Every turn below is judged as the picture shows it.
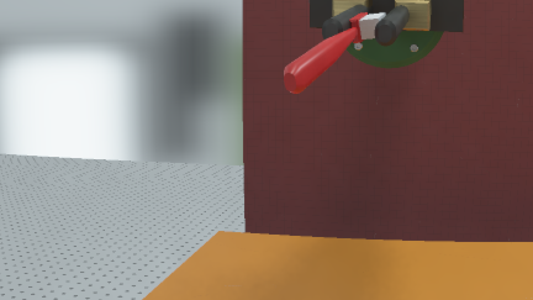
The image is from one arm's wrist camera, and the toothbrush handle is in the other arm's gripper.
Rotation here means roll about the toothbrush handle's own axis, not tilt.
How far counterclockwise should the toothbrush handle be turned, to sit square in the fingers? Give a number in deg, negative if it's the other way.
-7.8
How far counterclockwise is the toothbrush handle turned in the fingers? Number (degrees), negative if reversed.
7.8
